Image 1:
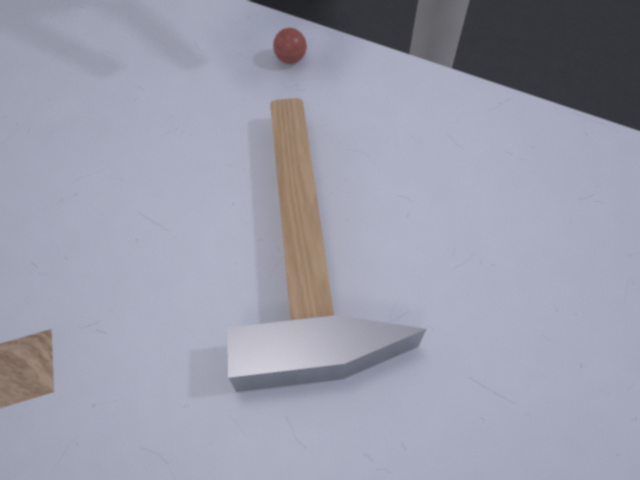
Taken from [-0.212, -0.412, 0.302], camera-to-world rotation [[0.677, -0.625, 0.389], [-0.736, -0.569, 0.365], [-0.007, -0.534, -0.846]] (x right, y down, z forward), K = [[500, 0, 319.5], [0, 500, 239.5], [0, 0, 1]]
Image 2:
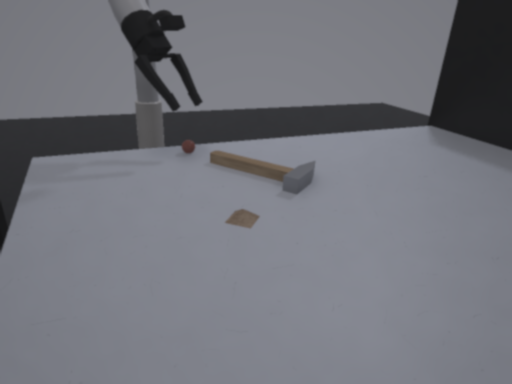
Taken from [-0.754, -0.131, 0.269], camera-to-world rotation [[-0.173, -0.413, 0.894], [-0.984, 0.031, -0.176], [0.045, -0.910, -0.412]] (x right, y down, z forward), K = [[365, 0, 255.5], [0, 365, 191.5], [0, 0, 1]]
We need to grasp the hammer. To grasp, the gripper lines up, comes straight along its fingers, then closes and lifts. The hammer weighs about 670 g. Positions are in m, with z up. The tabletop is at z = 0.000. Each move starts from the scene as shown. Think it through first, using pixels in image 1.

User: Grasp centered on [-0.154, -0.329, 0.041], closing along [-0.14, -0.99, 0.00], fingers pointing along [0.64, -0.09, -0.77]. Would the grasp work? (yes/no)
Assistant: Open fingertips: [252, 303] and [318, 383]
Their height above the table: 0.041 m
Way in: clear.
Between the pads: nothing. They close 0.008 m short of it.
Answer: no

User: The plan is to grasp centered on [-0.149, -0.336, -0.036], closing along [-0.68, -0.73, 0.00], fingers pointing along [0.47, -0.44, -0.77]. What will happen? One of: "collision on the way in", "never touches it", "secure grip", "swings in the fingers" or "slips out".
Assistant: Open fingertips: [300, 342] and [306, 431]
Their height above the table: -0.036 m
Way in: a finger hits the table at [234, 429].
Answer: collision on the way in
